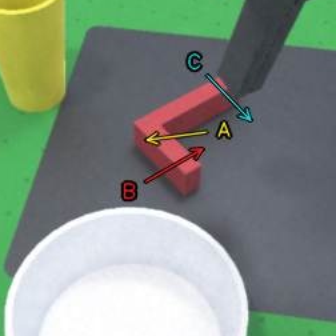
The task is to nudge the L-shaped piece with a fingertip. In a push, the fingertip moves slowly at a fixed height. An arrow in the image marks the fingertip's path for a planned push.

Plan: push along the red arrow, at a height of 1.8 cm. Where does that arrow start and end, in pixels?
From (145, 181) to (202, 149)

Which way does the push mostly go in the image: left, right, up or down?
right

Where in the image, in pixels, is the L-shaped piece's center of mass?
(183, 127)

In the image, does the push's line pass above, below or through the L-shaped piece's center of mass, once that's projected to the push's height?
Below it

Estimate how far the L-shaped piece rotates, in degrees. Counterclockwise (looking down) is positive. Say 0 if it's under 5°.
25
